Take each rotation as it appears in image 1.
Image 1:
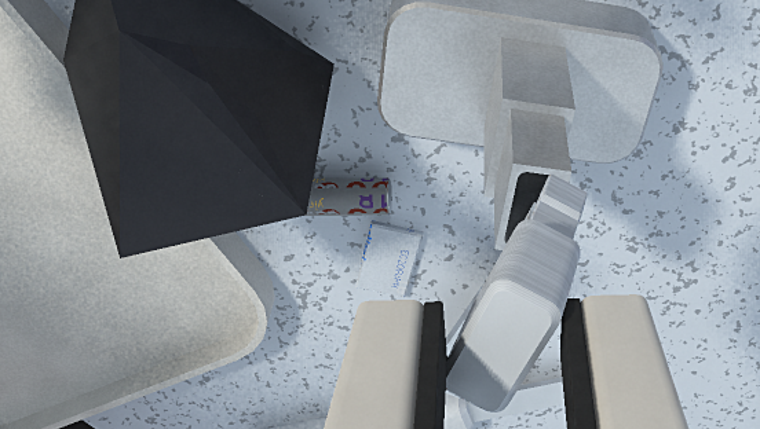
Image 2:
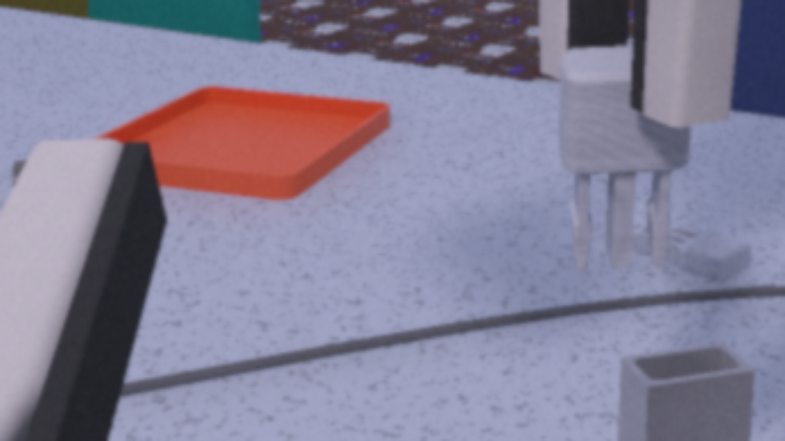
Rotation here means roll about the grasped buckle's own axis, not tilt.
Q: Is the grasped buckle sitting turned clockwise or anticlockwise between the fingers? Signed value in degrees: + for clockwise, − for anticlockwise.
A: 26
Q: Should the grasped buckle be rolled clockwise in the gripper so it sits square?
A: No
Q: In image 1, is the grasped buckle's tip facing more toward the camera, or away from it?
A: Away
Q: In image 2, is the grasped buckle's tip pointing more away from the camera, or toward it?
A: Away
